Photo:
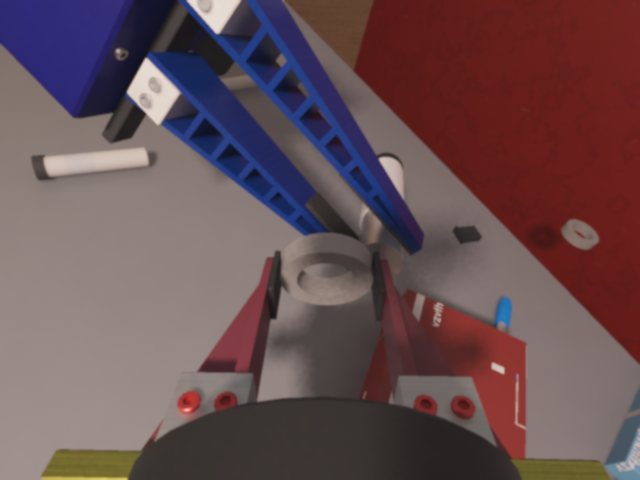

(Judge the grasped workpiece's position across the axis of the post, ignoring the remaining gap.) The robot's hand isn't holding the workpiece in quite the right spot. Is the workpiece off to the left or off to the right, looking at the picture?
It's off to the left.
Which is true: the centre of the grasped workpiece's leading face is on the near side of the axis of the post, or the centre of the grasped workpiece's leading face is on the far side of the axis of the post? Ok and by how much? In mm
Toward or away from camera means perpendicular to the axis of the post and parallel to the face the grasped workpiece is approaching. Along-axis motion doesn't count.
near side, 0.5 mm
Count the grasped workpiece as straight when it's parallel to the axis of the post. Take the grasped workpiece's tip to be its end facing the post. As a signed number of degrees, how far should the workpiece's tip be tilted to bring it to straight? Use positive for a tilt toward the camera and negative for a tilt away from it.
-17.7°
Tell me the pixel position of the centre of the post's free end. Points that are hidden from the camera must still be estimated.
(379, 262)
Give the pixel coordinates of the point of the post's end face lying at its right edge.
(402, 266)
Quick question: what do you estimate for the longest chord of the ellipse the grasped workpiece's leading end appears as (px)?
89 px
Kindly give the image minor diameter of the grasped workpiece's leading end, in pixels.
54 px
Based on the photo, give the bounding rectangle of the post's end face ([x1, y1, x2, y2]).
[356, 242, 402, 281]
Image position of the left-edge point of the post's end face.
(356, 258)
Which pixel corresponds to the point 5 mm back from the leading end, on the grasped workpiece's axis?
(326, 272)
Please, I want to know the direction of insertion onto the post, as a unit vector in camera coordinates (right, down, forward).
[0.17, -0.51, 0.84]
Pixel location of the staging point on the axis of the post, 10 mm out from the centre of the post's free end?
(378, 277)
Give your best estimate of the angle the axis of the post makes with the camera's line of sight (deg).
34.1°
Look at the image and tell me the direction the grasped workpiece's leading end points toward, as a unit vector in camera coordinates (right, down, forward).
[0.02, -0.76, 0.65]
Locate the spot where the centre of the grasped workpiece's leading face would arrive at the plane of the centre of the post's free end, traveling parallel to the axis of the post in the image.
(329, 252)
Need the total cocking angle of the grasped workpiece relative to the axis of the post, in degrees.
20.3°
